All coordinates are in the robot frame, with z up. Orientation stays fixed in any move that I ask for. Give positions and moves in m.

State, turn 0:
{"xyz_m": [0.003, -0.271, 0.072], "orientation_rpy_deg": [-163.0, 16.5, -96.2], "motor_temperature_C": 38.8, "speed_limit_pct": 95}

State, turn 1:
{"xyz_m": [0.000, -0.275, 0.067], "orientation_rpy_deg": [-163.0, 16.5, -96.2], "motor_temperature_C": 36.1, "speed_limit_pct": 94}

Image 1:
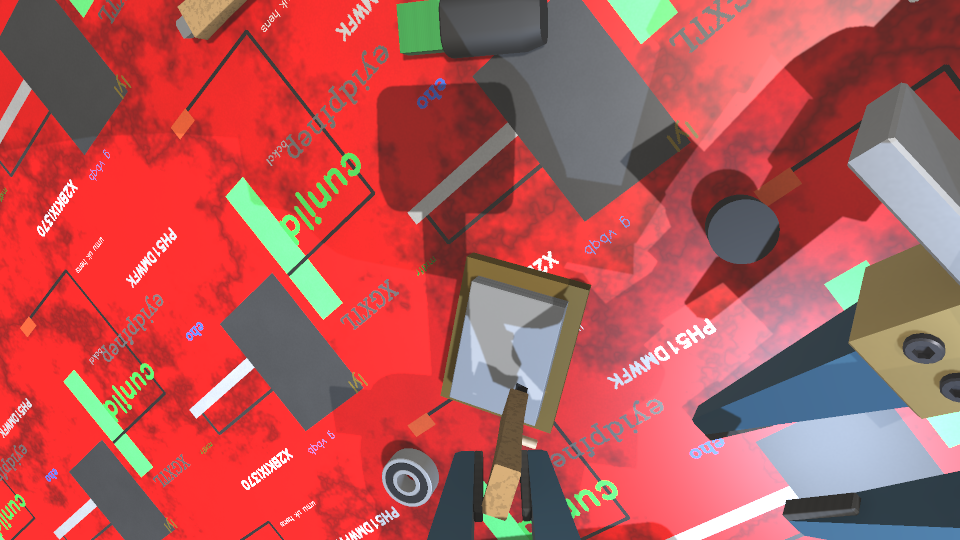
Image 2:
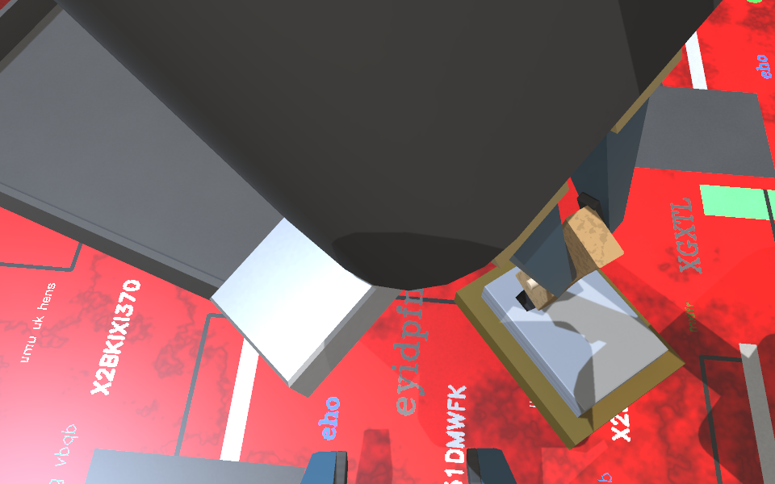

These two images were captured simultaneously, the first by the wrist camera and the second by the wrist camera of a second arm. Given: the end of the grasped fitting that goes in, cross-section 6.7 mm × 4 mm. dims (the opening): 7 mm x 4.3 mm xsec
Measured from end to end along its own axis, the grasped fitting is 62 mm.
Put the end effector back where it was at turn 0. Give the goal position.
[0.003, -0.271, 0.072]
